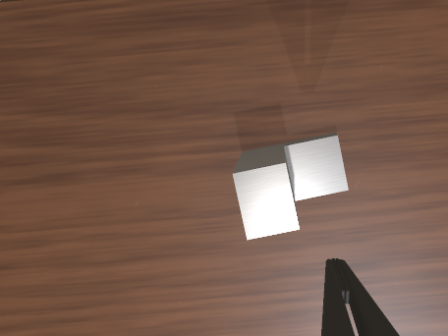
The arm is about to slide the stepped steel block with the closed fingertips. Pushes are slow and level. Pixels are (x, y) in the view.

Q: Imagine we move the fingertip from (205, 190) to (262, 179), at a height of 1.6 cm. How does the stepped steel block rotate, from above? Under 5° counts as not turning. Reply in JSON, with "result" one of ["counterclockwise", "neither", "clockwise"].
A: {"result": "neither"}
